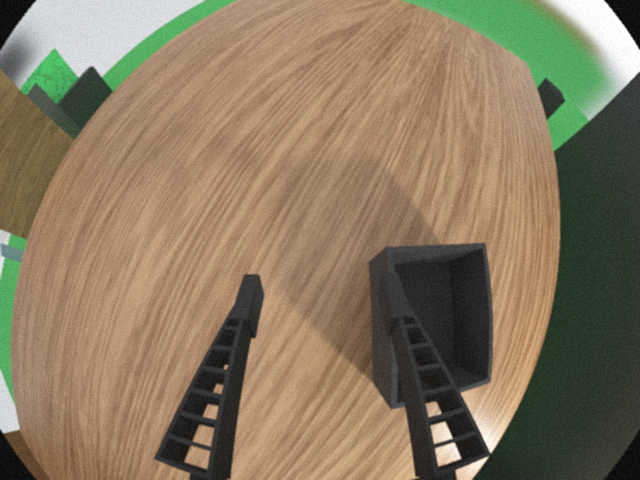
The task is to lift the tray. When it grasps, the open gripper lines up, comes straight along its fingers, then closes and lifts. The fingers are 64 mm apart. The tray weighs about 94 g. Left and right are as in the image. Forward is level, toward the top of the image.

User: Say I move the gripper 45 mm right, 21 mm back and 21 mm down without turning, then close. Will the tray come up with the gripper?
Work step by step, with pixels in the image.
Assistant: Open fingertips: [342, 321] and [435, 313]
Their height above the table: 50 mm
Way in: clear.
The fingers overlap it by 20 mm from their tips.
Width at the pads: 3 mm
Once gripped, the pads press on it head-on.
Weight: about 94 g
Center of mass: [427, 320]
The pads can hold that.
Answer: Yes

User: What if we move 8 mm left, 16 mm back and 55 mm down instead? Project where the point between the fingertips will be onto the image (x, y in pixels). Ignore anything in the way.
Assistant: [309, 310]

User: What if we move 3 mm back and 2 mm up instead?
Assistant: [320, 290]
